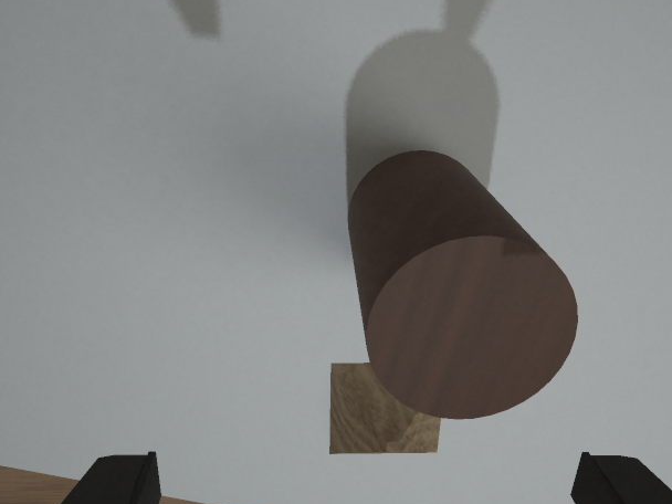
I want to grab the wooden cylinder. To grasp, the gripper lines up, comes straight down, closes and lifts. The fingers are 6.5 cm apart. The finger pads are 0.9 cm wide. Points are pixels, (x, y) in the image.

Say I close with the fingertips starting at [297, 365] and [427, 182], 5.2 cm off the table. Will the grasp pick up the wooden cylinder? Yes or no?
No
